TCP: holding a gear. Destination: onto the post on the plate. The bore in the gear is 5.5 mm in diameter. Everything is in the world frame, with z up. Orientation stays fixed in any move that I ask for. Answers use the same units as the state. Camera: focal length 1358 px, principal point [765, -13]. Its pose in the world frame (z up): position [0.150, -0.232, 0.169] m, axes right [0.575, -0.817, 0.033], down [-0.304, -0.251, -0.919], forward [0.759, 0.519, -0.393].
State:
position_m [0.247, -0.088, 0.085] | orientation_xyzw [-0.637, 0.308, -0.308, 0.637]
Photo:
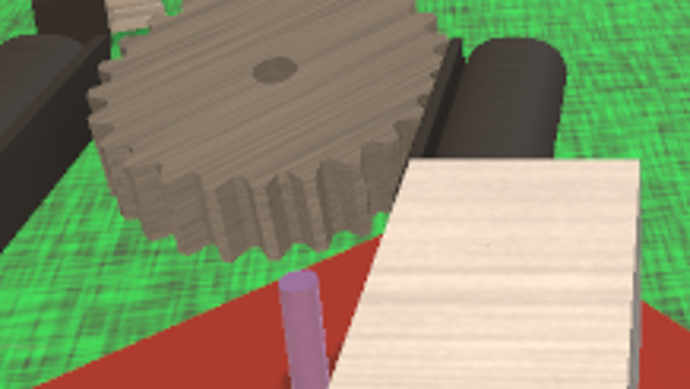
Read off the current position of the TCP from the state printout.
[0.247, -0.088, 0.085]

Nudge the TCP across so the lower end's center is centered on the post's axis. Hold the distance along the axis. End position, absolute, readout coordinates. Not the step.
[0.246, -0.087, 0.085]

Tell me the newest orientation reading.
[-0.637, 0.308, -0.308, 0.637]
